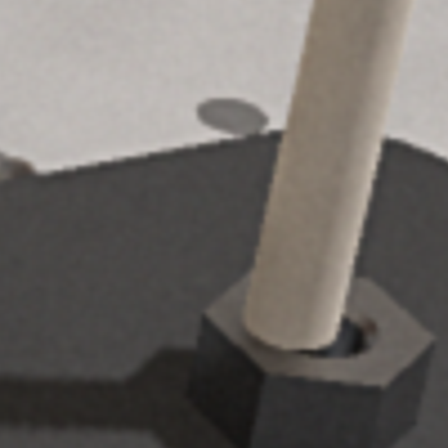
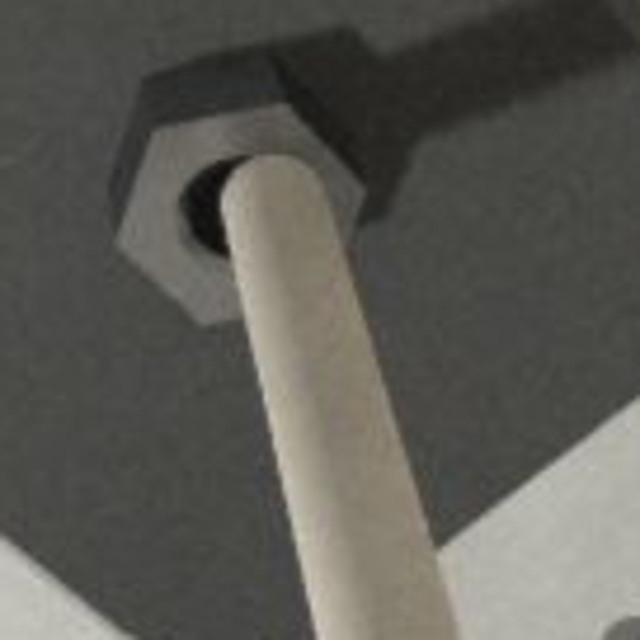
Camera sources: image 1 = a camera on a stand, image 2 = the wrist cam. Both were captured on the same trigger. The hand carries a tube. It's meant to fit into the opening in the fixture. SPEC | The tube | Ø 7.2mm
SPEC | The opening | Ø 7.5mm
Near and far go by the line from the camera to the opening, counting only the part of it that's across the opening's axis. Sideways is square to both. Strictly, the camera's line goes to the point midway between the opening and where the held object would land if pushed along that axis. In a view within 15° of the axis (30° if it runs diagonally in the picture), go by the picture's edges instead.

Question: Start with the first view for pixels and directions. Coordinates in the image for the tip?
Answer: (290, 323)
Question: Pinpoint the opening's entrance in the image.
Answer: (319, 325)
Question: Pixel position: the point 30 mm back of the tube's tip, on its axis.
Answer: (361, 9)
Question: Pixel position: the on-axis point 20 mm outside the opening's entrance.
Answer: (367, 114)
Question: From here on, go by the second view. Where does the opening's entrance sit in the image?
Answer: (242, 217)
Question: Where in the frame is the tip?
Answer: (273, 203)
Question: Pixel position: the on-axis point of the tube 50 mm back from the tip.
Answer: (381, 610)
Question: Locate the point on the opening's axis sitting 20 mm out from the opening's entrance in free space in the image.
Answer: (276, 366)
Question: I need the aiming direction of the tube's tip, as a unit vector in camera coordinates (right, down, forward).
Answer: [-0.21, -0.58, 0.79]
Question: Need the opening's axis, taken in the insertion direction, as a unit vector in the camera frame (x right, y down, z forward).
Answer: [-0.21, -0.61, 0.76]
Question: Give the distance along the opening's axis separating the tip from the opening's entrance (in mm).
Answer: 0.3 mm
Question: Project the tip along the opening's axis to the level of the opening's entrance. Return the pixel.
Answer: (273, 201)
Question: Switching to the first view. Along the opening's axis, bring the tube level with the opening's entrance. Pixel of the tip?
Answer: (289, 326)
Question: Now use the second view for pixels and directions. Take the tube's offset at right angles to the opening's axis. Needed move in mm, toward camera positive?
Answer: -0.6 mm
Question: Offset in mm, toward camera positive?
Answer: 0.6 mm
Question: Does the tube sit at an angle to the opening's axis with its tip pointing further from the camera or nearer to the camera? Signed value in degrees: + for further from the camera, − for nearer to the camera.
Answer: 2
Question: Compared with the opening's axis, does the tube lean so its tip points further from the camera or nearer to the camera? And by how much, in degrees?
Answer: further, 2 degrees
